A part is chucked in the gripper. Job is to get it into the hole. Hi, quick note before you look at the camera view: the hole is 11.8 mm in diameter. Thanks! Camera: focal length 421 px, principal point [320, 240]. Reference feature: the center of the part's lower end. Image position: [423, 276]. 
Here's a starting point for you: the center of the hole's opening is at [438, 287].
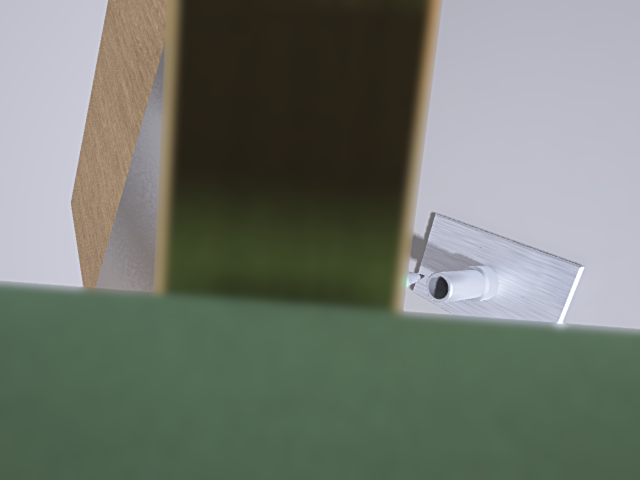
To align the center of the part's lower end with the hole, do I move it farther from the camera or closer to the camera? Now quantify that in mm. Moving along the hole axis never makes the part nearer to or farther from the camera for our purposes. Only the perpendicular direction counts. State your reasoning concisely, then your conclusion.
Leading end at [423, 276], hole at [438, 287]
Gap along the axis ≈ 21.8 mm
Pushed straight in, it lands at [451, 273]
Its miss has a component of 15.1 px closer to the camera
Scale that way ≈ 1.74 px/mm
Offset = 15.1 / 1.74 = 8.7 mm
Answer: Farther, 8.7 mm
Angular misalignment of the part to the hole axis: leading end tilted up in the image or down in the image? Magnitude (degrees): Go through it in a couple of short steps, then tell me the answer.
Leading end at [423, 276]
10 mm back along its center line: [411, 277]
If it were straight, that would be at [409, 277]
The difference has a component of 0.7 px down in the image
At about 2.31 px/mm, that's 0.7 / 2.31 = 0.3 mm
Its back end leans asin(0.3 / 10) = 2° that way, so its leading end points up in the image
Answer: Up, 2°
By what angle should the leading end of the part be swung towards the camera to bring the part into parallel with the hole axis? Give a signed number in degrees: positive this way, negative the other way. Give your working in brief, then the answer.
If it were straight, the part would be seen about 38° from end-on
It's seen about 30° from end-on
Its back end leans 38 - 30 = 8° closer to the camera, so its leading end points farther from the camera
Answer: 8
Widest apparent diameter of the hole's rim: 24 px
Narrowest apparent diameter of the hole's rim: 20 px
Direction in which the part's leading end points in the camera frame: [0.68, -0.01, 0.73]
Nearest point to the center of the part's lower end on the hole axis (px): [410, 290]
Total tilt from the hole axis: 8°
